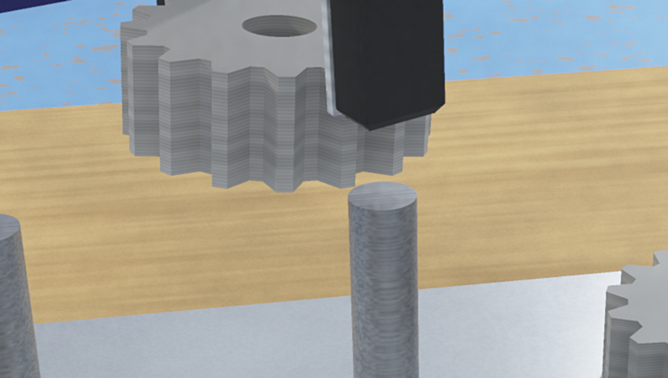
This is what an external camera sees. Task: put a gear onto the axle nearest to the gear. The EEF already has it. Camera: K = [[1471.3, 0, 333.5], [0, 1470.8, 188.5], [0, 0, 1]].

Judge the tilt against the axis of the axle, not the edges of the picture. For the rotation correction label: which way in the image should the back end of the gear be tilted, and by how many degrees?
Left, 4°

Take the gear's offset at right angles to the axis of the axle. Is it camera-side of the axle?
Yes.

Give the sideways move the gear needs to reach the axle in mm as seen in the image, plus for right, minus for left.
+17.8 mm

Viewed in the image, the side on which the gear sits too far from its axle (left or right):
Left
